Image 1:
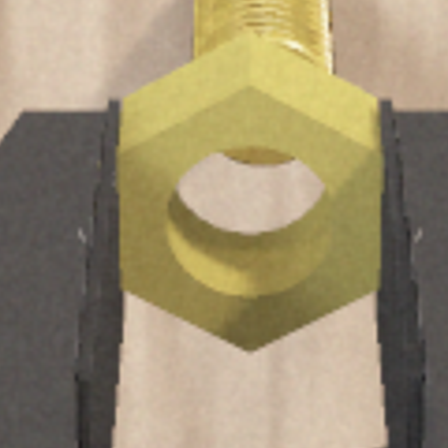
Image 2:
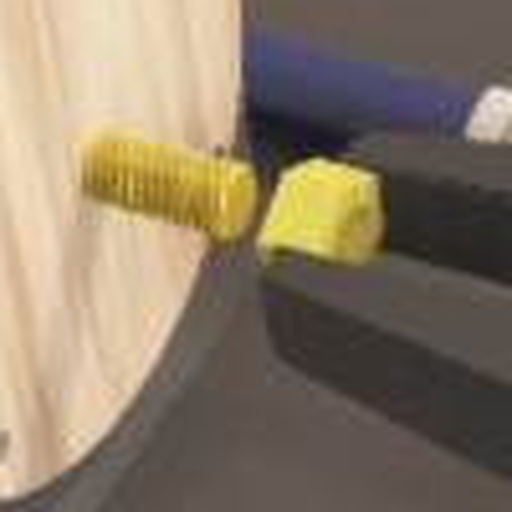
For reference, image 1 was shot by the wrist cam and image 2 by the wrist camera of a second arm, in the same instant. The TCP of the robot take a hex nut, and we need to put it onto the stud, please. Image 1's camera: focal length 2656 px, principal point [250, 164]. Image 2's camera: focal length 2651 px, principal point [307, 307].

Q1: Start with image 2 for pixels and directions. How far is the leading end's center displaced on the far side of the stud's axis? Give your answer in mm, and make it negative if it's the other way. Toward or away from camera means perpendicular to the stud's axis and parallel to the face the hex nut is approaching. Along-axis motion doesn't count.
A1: -0.2
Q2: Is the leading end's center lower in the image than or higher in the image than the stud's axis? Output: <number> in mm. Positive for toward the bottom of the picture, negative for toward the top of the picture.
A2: 1.0
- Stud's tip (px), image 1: [263, 103]
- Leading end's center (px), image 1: [250, 161]
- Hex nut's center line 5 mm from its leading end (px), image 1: [250, 196]
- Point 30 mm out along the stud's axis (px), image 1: [266, 326]
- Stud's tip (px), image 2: [238, 203]
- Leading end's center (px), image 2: [290, 227]
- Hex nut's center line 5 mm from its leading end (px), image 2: [325, 237]
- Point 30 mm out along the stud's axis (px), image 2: [456, 265]
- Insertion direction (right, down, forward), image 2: [-0.89, -0.26, 0.38]
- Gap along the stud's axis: 7.7 mm
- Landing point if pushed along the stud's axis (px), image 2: [235, 211]
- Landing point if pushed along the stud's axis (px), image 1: [250, 111]
